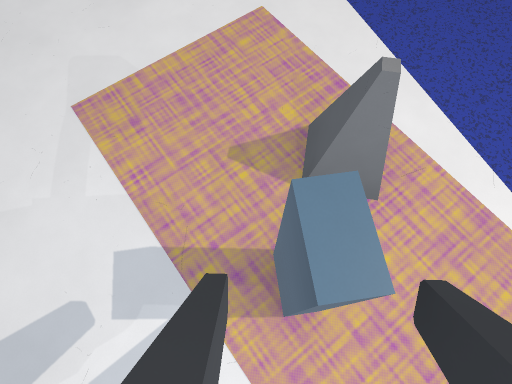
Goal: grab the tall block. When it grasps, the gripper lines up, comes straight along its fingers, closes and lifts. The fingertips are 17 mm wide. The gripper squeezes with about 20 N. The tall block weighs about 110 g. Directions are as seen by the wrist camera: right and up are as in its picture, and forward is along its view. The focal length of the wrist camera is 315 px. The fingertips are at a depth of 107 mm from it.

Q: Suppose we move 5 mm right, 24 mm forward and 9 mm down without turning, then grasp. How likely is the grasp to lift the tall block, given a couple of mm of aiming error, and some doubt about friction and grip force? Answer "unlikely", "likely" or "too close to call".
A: likely

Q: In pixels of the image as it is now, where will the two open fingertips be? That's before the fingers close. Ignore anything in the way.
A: [245, 298] and [400, 303]

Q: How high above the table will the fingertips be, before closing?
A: 81 mm

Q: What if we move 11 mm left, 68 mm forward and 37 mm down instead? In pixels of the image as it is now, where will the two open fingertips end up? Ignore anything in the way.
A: [218, 321] and [333, 324]

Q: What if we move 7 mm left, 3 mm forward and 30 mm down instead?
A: [209, 377] and [392, 383]

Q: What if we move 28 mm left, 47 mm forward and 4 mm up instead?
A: [180, 254] and [311, 258]
